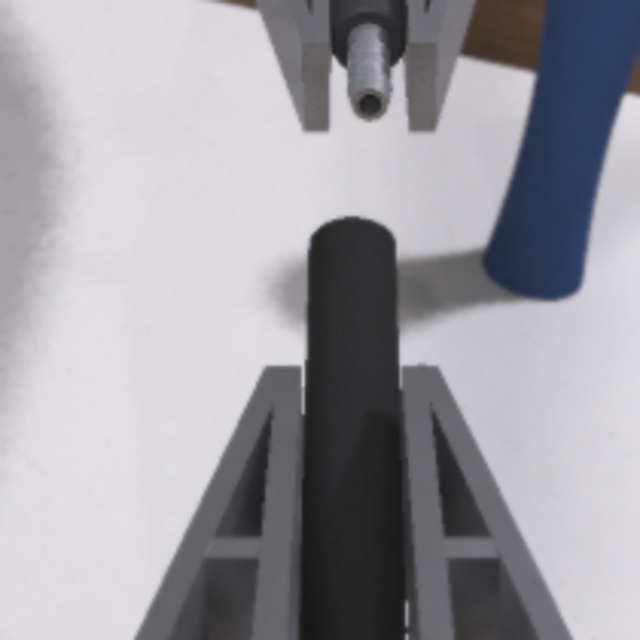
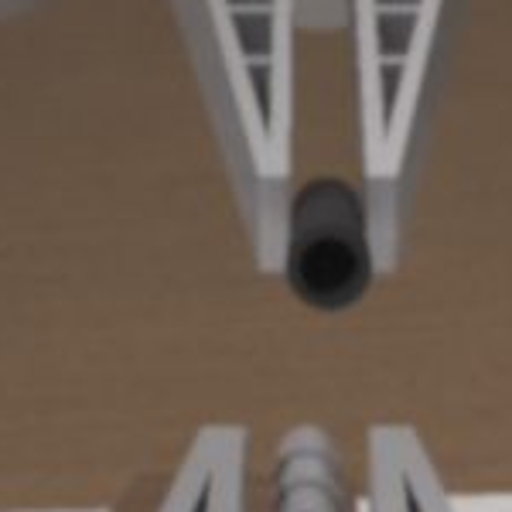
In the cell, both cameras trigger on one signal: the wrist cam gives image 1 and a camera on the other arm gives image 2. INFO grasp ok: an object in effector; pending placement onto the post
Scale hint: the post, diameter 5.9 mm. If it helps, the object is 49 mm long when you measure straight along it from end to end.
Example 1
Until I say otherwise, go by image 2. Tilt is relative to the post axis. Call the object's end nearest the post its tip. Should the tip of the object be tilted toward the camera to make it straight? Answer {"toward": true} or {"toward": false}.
{"toward": false}

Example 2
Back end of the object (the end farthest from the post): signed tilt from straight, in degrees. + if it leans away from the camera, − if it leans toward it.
18°

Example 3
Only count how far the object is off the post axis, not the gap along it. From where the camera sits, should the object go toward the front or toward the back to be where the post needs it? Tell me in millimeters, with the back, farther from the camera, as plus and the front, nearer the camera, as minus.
+1 mm

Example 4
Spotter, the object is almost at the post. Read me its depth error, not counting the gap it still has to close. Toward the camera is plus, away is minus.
+1 mm
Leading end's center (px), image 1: (352, 243)
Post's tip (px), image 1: (370, 105)
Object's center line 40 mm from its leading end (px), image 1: (352, 596)
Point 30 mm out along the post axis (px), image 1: (373, 231)
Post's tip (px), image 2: (307, 450)
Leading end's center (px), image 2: (328, 267)
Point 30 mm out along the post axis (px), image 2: (307, 291)
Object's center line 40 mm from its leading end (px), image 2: (326, 220)
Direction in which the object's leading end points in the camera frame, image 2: [0.00, 0.04, -1.00]
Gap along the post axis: 34 mm
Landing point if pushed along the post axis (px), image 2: (333, 441)
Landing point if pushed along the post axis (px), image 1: (351, 99)

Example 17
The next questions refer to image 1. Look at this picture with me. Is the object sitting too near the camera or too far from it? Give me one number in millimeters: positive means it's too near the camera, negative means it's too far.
+1 mm

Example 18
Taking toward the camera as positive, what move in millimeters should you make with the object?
-1 mm
